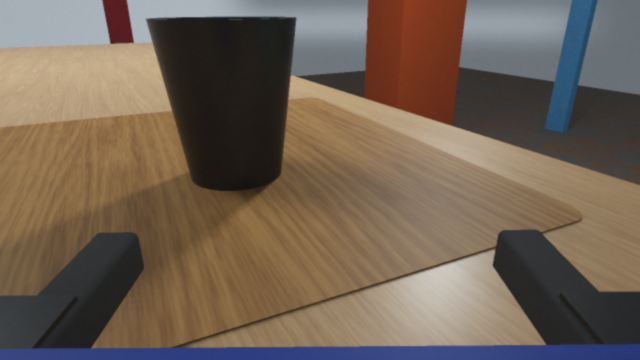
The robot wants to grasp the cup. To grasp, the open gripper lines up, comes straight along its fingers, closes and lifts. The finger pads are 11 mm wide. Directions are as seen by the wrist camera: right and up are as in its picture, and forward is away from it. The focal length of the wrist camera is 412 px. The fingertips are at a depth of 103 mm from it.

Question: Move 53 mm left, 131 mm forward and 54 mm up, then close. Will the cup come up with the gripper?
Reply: No
